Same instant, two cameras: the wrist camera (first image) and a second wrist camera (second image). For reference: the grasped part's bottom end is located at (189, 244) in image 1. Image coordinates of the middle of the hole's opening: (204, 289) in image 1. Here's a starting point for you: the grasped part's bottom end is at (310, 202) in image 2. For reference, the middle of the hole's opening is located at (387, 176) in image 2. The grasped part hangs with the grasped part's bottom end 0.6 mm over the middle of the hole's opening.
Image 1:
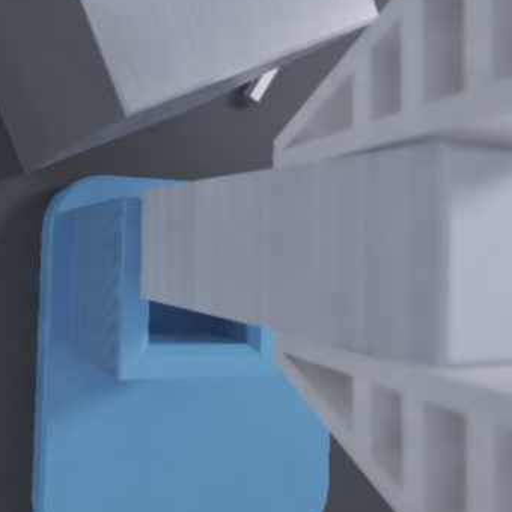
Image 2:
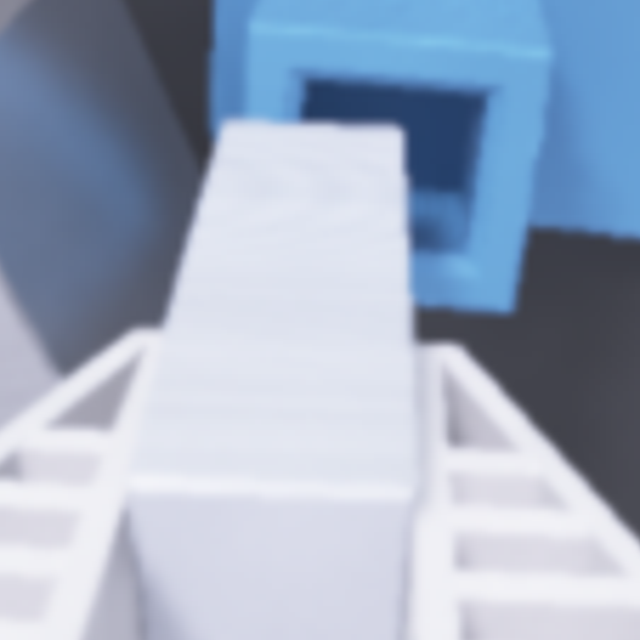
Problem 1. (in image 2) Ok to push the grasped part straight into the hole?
No. Move the grasped part 8.0 mm right and 3.9 mm toward the camera. Then slide it straight in.
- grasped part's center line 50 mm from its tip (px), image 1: (400, 251)
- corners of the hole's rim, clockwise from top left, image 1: (155, 232), (255, 237), (252, 345), (151, 345)
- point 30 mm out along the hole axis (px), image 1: (303, 302)
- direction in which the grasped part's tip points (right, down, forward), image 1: [-0.31, 0.00, 0.95]
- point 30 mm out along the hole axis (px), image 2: (380, 314)
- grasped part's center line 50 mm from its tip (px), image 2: (282, 469)
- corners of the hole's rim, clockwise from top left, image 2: (301, 83), (489, 100), (467, 264), (291, 249)
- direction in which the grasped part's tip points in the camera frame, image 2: [-0.05, -0.58, 0.81]
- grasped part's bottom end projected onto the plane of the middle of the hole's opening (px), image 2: (310, 200)
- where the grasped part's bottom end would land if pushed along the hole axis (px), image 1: (187, 244)

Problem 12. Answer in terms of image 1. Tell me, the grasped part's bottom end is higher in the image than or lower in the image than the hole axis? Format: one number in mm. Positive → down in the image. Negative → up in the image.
-8.0

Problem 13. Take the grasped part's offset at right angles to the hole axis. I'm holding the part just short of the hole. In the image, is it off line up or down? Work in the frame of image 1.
up
